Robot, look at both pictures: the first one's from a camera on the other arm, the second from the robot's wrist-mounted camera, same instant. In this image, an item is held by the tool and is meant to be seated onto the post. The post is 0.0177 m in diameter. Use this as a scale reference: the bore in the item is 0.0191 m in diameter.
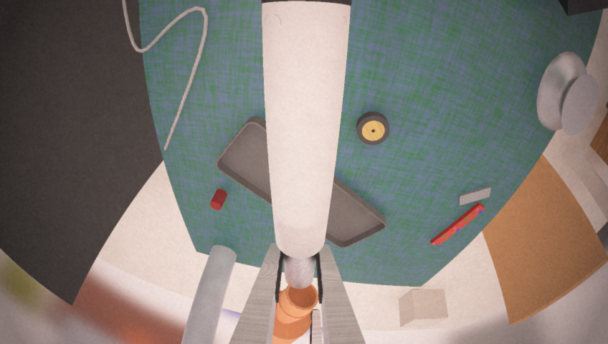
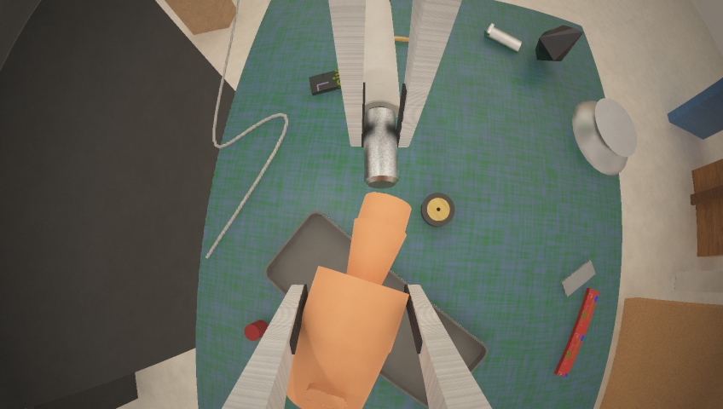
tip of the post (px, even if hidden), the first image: (299, 277)
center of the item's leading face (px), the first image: (302, 294)
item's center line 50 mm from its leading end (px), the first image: (281, 318)
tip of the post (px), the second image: (381, 184)
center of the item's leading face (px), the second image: (388, 202)
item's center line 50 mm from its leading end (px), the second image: (355, 305)
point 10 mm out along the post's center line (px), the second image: (381, 204)
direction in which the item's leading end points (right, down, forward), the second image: [0.31, -0.91, 0.27]
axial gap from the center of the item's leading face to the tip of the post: 11 mm
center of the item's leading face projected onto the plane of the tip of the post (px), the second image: (387, 180)
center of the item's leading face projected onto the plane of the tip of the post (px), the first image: (302, 287)
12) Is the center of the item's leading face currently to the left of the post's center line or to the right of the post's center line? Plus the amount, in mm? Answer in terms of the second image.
right, 3 mm
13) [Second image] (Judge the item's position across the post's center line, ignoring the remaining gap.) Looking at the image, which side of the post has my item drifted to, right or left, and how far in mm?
Right, 3 mm
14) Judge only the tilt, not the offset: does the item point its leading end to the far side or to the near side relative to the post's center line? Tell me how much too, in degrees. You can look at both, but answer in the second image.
far side, 5°
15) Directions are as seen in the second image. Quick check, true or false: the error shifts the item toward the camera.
True
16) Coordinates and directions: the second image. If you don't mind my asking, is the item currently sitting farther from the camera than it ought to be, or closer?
closer
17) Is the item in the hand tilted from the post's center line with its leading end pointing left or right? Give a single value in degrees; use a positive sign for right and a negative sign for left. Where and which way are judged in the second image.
18
